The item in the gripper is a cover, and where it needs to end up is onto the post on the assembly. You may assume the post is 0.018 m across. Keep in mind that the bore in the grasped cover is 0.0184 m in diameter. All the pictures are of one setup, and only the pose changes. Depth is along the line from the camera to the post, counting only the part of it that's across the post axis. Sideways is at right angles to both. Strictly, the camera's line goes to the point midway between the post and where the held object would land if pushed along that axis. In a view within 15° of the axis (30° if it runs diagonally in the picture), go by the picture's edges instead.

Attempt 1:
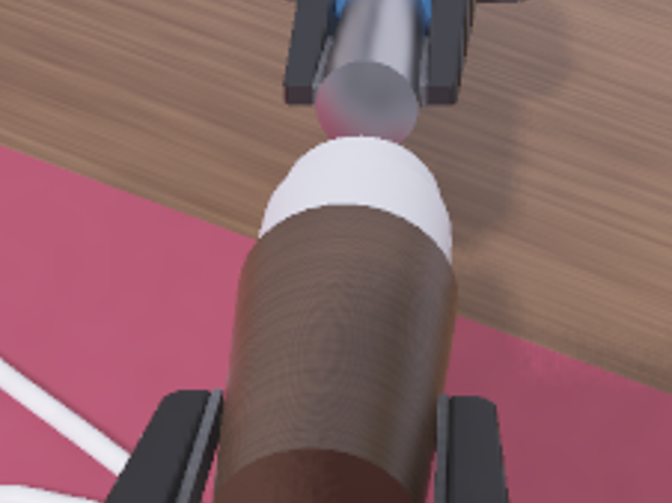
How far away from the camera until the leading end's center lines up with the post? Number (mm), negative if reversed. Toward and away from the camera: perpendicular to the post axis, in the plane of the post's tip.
-5
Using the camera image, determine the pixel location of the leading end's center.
(361, 206)

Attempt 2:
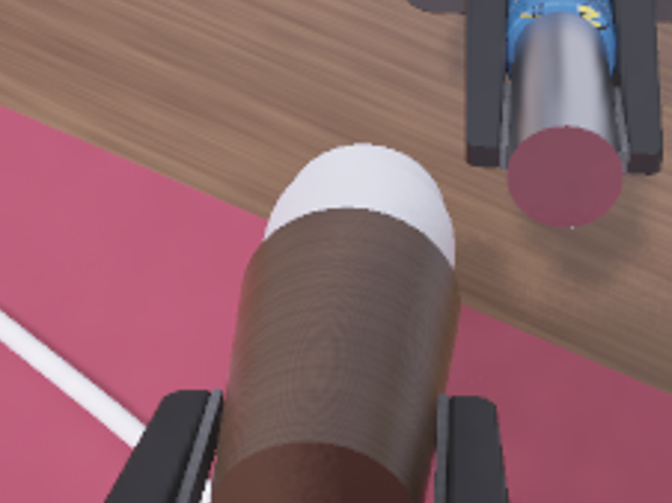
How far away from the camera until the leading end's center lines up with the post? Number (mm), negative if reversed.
-10
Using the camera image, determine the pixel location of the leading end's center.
(365, 216)

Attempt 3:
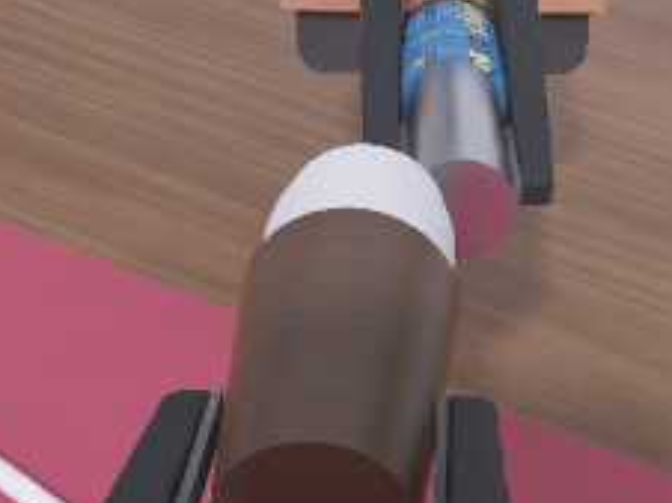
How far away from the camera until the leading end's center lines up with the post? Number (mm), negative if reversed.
0
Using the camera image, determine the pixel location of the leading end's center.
(365, 216)

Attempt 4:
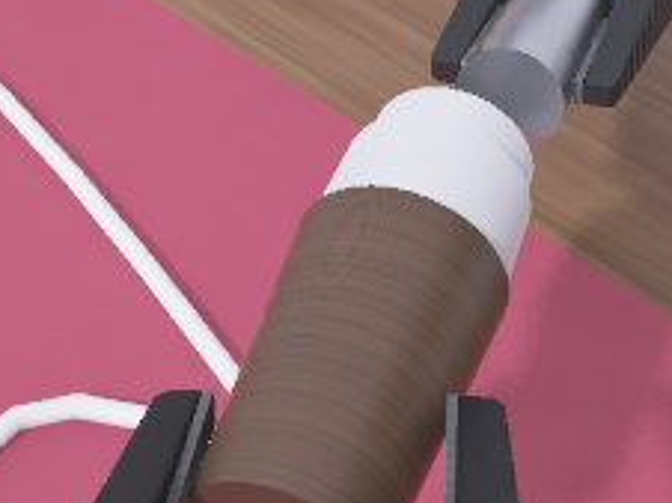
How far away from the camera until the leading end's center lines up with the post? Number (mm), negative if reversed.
-5
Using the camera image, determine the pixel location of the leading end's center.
(452, 153)

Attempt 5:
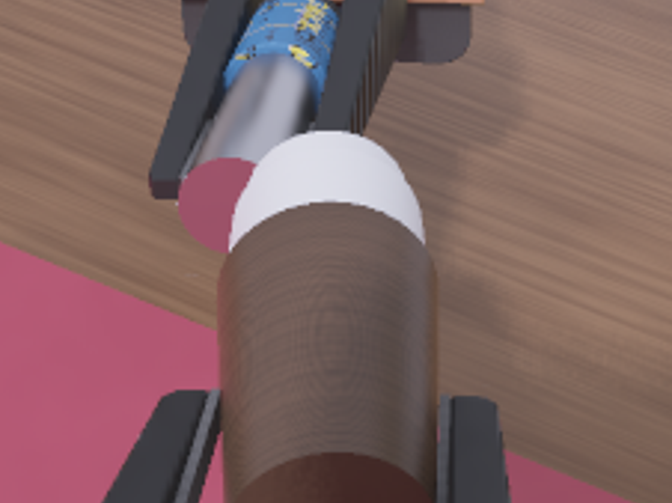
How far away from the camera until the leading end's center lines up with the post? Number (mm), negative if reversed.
10
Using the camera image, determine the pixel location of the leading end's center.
(327, 200)

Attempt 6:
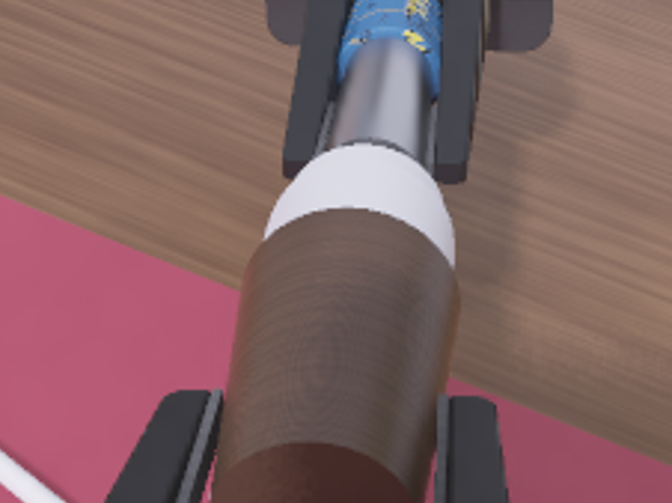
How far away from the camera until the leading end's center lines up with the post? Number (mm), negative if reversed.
0
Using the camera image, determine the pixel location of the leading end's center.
(365, 216)

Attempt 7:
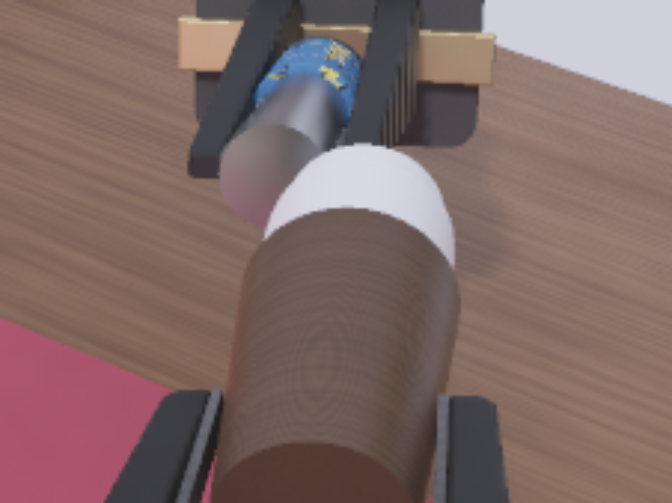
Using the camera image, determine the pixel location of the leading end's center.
(365, 216)

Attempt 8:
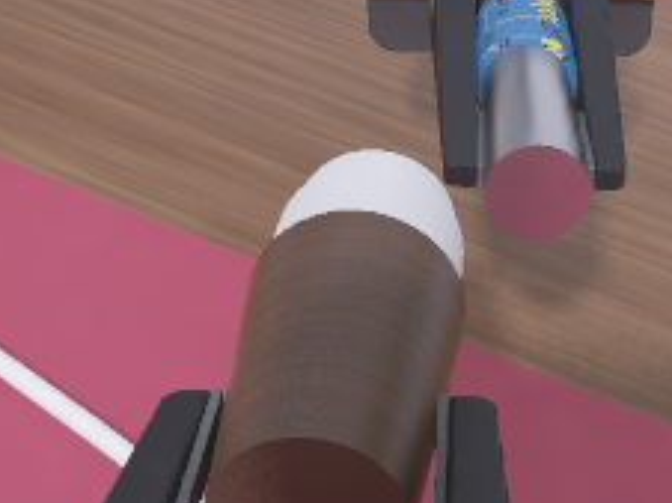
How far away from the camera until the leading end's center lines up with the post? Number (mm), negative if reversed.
1
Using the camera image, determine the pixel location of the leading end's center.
(375, 222)
